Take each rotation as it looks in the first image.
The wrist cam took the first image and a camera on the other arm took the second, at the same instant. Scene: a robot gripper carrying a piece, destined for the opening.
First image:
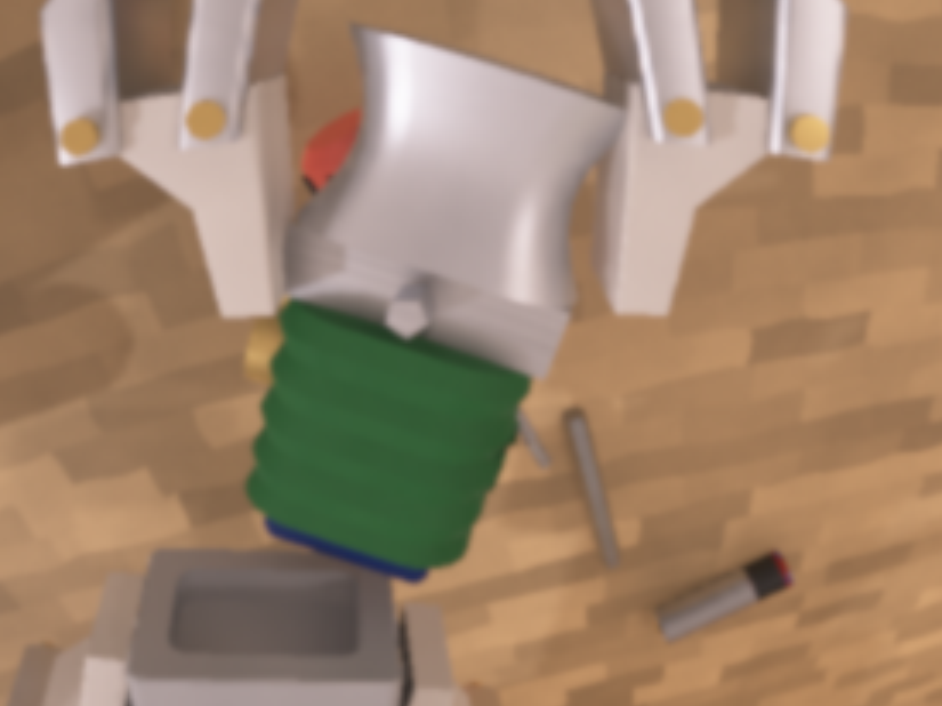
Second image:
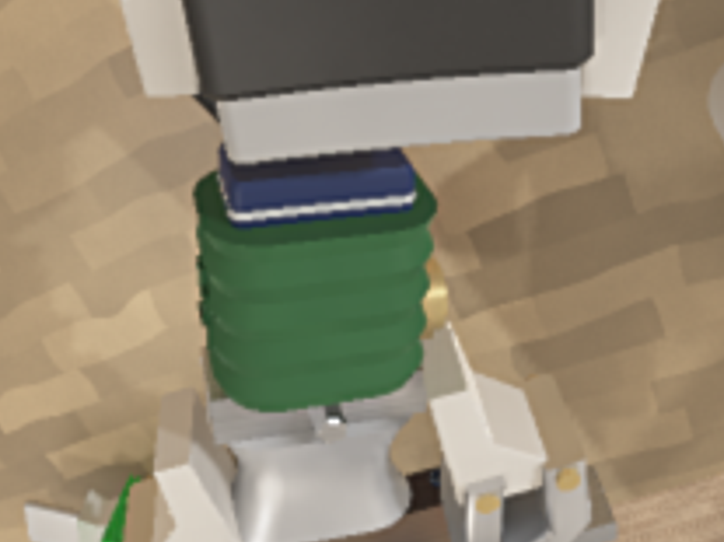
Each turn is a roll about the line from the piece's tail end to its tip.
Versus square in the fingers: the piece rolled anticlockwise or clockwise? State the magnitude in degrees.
clockwise, 10°
